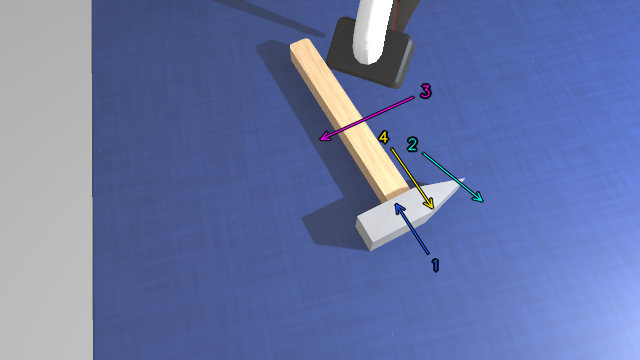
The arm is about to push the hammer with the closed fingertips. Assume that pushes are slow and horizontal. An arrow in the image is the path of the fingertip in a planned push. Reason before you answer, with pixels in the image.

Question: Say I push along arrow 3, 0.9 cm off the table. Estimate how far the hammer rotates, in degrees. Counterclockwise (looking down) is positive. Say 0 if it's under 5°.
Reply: Center of mass: (396, 200)
Path: (413, 97) to (321, 139)
Looking along the push, its line passes 6.9 cm right of the center of mass.
Pushing on the right turns it counterclockwise.
Answer: 26
